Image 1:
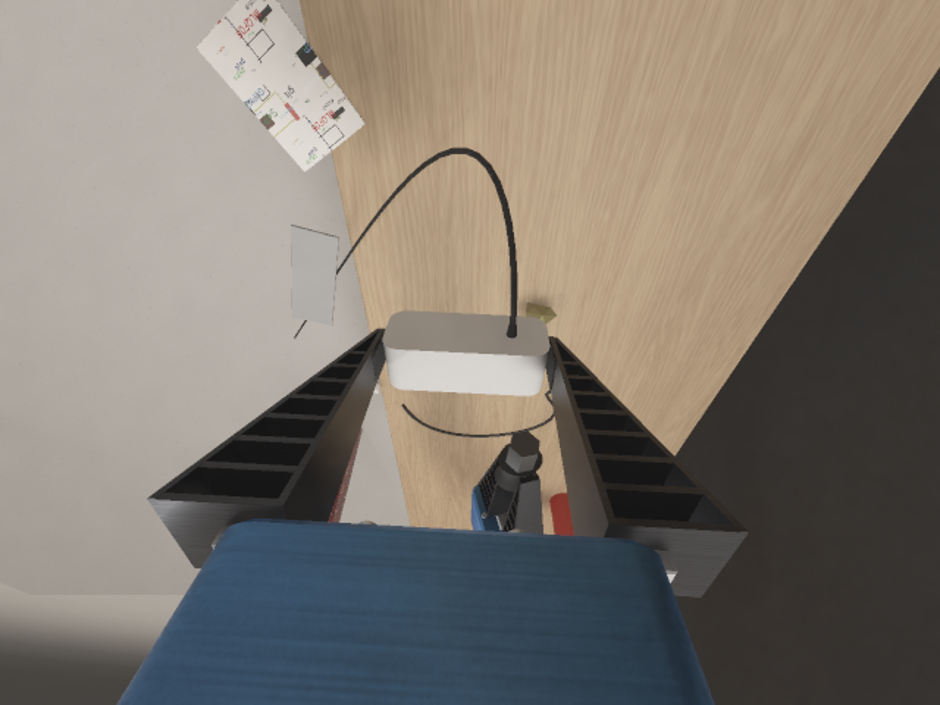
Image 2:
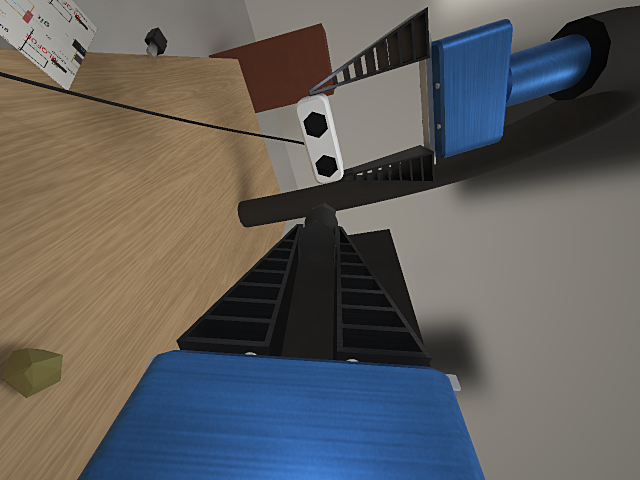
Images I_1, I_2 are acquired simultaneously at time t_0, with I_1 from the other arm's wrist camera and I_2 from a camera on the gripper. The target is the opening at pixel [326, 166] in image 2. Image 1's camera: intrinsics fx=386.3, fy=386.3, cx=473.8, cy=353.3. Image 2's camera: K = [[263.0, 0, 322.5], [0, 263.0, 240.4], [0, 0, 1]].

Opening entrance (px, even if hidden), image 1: (506, 377)
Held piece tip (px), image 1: (525, 443)
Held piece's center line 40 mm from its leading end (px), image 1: (516, 473)
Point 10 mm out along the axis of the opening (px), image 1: (504, 390)
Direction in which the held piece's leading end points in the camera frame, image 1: [0.07, -0.70, -0.71]
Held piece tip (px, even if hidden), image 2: (323, 214)
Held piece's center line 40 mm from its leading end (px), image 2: (317, 241)
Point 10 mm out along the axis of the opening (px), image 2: (326, 169)
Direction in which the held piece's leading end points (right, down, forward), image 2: [0.11, -0.53, 0.84]
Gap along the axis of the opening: 64.0 mm
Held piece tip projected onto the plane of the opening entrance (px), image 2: (326, 184)
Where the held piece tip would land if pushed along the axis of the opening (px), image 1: (539, 373)
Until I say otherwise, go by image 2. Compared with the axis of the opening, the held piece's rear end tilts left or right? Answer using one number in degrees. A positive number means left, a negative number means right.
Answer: 4
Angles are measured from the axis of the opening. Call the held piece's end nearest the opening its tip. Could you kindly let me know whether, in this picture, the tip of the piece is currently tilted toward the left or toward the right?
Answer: The tip is tilted toward the right.
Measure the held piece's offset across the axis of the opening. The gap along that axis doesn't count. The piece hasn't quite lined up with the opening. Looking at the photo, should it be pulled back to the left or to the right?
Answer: It should be pulled back to the left.
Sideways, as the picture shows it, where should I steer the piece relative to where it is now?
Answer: Further left
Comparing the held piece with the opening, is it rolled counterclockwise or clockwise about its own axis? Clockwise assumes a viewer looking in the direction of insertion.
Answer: Clockwise
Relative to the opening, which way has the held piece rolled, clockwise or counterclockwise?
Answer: Clockwise
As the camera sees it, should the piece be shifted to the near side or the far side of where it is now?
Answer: the near side
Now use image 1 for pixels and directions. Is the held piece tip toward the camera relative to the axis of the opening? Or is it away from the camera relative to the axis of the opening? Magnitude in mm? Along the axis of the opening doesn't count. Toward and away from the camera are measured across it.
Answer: Away, 7.1 mm
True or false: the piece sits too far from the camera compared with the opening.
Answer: True
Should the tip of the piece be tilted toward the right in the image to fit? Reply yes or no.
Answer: no
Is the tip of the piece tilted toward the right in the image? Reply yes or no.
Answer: yes
